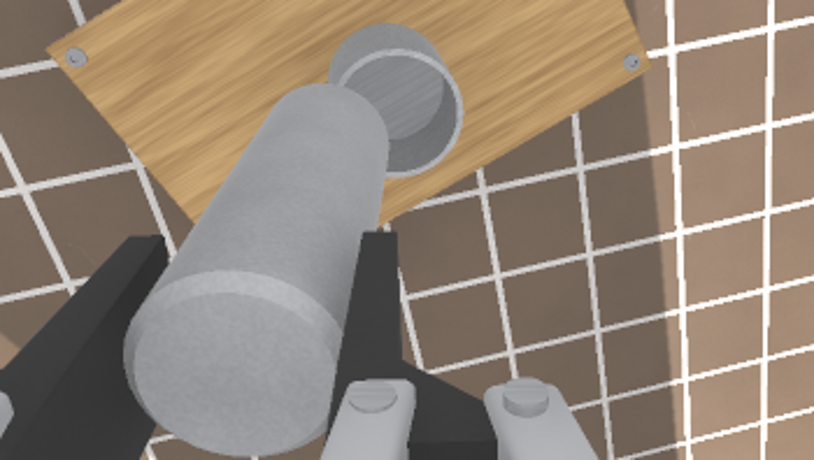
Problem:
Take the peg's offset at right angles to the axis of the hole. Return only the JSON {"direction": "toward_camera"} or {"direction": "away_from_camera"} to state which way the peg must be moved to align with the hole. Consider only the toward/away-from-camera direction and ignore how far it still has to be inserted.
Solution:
{"direction": "toward_camera"}
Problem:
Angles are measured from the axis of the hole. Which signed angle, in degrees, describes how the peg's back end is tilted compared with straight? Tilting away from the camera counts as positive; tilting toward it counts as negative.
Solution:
-2°
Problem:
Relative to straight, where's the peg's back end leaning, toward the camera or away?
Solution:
It's leaning toward the camera.
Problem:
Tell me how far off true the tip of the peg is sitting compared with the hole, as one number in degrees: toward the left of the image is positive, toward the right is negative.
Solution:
-7°
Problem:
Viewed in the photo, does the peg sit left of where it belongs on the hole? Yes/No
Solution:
Yes
